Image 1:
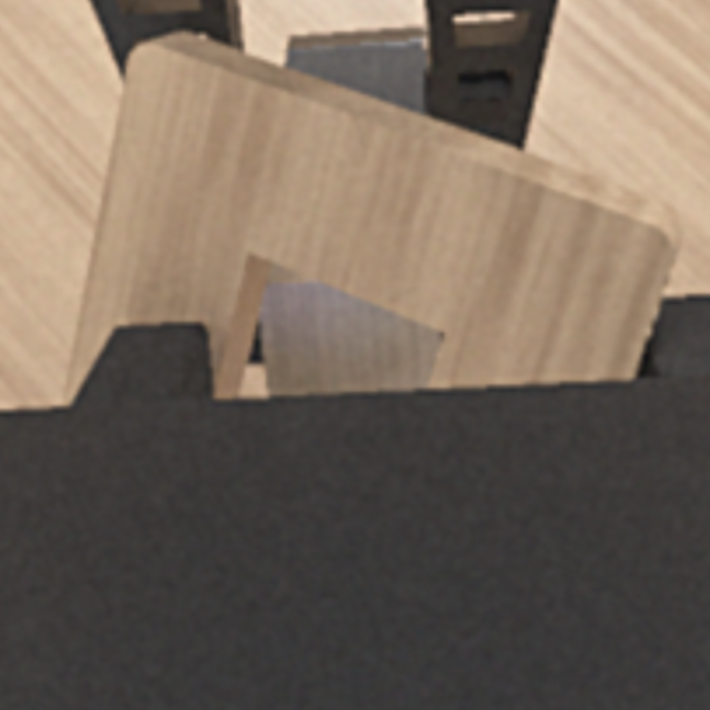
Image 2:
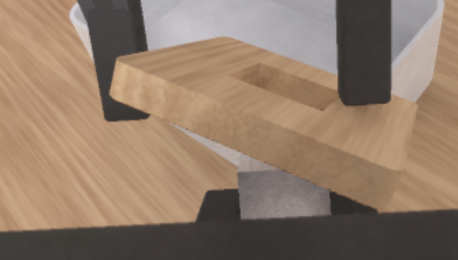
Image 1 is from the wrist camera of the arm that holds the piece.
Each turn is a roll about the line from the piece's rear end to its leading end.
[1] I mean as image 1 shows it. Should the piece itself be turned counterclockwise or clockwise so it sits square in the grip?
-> Counterclockwise
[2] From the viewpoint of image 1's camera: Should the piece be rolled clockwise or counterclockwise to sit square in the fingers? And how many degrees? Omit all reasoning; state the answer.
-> 19° counterclockwise
